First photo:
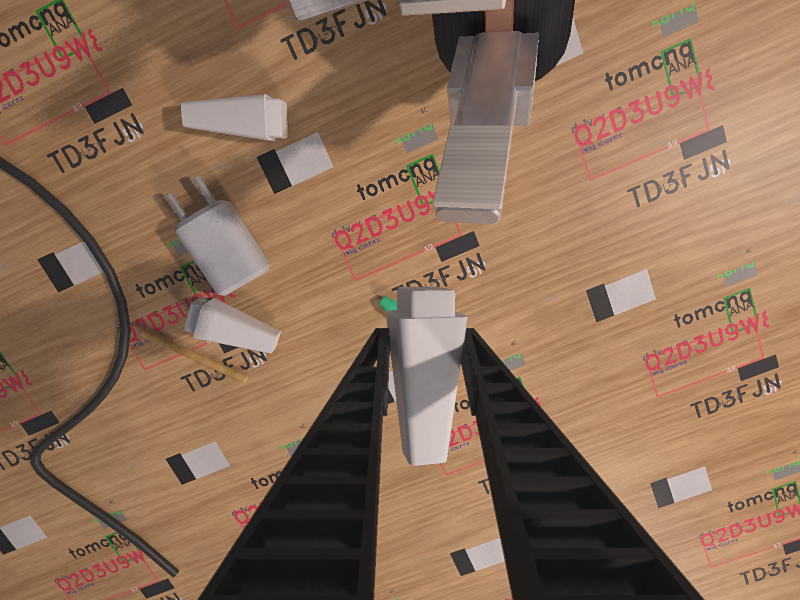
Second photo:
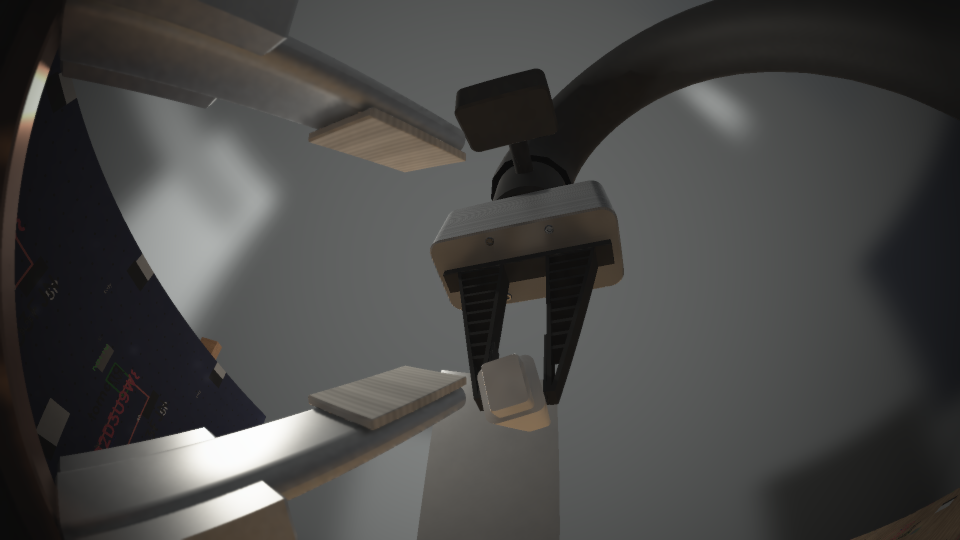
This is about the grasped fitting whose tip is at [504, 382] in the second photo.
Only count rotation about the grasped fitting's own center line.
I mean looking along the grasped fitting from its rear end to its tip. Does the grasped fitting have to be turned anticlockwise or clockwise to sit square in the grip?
anticlockwise

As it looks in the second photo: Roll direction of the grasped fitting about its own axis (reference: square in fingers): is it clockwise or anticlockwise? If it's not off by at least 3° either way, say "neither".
anticlockwise
